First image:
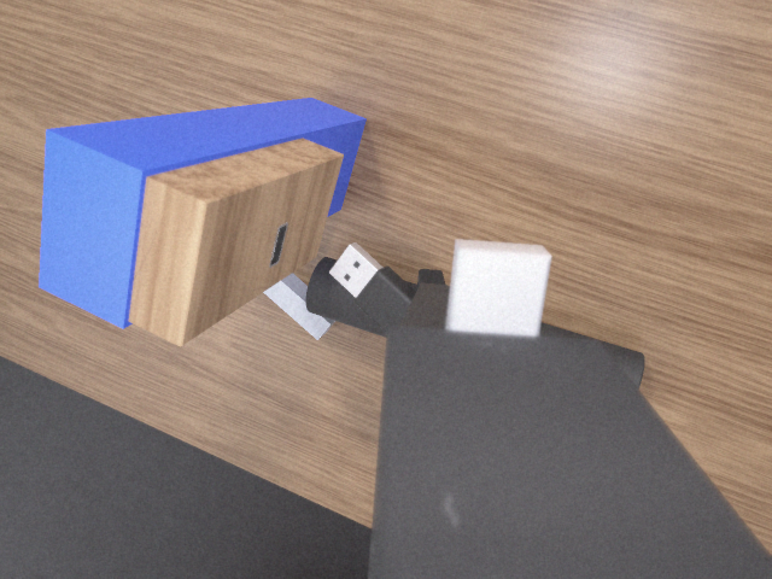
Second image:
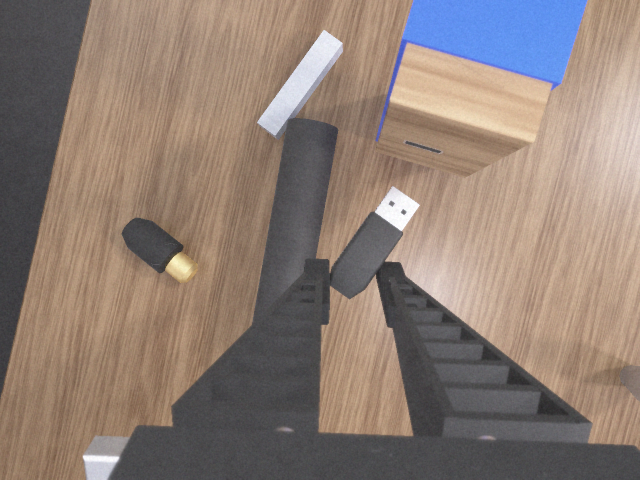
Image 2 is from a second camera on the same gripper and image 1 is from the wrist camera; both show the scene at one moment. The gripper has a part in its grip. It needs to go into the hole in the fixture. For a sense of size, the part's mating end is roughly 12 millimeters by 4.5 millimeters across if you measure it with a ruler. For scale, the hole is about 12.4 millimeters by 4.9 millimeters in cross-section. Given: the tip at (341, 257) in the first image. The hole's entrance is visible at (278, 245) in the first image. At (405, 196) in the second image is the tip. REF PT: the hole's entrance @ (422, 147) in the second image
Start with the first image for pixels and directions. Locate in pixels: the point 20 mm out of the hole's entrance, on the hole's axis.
(338, 271)
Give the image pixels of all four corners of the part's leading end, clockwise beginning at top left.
(349, 243), (355, 241), (334, 269), (328, 272)
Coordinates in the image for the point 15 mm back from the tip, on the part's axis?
(377, 290)
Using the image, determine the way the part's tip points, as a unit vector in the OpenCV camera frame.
[-0.73, -0.67, 0.13]
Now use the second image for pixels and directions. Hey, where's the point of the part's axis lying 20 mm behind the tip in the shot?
(374, 240)
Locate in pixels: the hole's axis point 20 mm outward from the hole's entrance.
(405, 202)
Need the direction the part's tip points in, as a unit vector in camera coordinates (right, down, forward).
[0.58, -0.81, 0.07]
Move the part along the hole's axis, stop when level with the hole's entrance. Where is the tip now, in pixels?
(418, 152)
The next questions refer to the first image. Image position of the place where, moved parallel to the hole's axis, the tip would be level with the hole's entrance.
(294, 236)
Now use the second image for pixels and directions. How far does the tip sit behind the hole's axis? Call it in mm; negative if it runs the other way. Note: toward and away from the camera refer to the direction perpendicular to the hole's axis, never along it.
+10.1
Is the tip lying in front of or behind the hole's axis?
Behind
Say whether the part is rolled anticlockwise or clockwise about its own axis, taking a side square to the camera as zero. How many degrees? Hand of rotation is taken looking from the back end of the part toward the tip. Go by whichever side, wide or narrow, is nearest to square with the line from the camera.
5 degrees clockwise
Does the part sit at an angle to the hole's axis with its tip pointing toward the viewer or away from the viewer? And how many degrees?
8 degrees away
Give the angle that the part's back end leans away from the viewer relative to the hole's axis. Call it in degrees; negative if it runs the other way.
-8
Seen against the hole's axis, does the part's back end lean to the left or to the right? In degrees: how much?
17 degrees left
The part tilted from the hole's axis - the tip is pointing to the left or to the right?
Right
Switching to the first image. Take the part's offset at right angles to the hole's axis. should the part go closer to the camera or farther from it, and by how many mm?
closer to the camera, 9.2 mm
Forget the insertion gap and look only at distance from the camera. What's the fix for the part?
Move it toward the camera.
